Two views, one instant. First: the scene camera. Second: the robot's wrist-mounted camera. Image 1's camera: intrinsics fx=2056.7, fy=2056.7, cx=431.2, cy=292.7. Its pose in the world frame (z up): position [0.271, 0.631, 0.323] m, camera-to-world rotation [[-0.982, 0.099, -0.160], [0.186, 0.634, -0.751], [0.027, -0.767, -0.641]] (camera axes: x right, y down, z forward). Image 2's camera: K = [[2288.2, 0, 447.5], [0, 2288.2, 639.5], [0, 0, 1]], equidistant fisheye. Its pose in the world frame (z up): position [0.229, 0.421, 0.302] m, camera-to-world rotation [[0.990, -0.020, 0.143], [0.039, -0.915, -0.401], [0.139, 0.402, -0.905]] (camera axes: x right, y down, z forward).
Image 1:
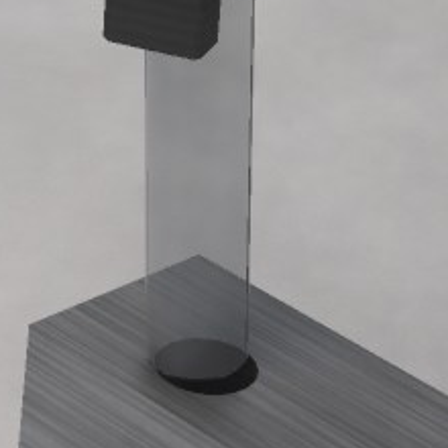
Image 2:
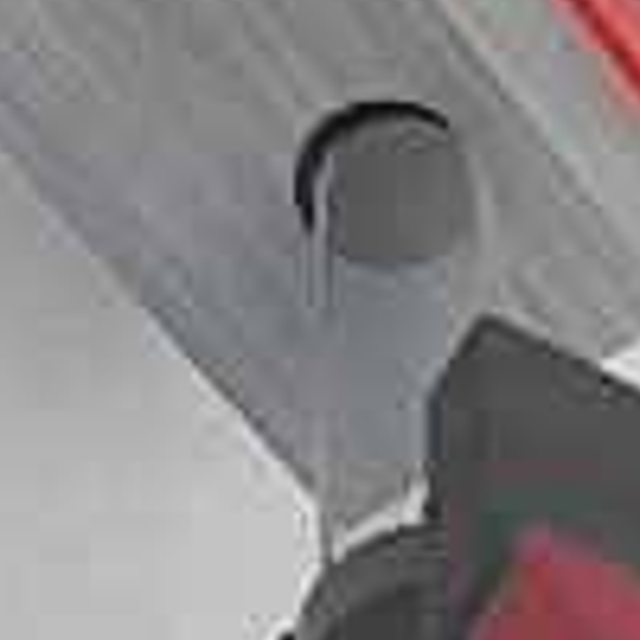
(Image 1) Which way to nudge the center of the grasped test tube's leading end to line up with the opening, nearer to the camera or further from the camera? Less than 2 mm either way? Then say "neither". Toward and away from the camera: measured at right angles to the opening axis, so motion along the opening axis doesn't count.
neither
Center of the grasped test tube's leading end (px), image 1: (197, 358)
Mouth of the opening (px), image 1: (206, 366)
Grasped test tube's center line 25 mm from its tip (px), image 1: (198, 222)
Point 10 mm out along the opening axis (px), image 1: (213, 314)
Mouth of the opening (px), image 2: (385, 185)
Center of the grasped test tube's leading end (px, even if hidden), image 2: (402, 196)
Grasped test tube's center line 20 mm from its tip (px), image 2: (411, 293)
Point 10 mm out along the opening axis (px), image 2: (378, 225)
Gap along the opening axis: 1.0 mm
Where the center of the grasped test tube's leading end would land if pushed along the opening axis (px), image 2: (402, 192)
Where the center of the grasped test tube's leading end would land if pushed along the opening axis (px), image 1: (196, 363)
